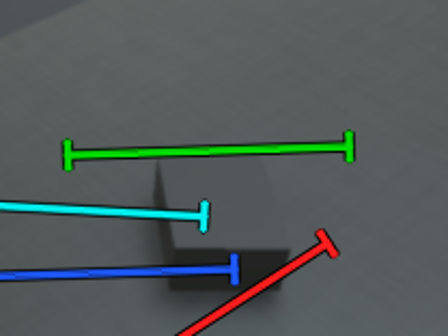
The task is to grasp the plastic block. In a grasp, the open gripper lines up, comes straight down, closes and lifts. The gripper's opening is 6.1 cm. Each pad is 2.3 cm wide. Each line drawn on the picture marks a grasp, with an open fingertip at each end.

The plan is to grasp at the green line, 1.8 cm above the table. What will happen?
The fingers miss it, and close on air.
